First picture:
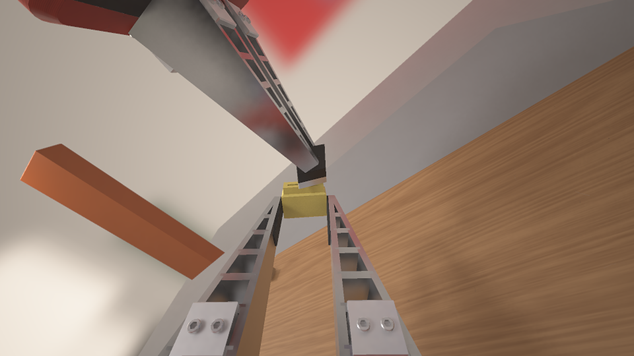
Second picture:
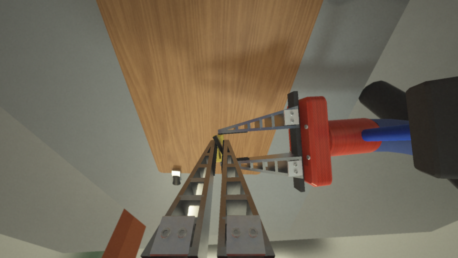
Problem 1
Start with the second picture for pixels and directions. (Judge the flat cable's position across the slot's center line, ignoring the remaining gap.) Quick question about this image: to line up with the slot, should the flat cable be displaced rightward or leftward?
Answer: It should be displaced leftward.

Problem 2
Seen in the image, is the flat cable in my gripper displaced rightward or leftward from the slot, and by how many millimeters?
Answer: Rightward, 2.2 mm

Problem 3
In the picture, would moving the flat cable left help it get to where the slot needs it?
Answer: Yes

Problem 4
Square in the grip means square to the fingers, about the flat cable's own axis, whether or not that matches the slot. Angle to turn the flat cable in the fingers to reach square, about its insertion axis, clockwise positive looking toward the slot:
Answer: +28°

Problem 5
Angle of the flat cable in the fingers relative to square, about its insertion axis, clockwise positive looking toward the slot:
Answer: -28°

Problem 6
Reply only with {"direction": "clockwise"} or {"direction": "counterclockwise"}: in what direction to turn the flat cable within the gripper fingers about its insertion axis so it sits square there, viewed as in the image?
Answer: {"direction": "clockwise"}

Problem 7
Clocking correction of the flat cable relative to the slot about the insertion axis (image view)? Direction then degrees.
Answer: CW 21 deg

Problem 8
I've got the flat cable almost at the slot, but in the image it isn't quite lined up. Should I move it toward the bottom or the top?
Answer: bottom
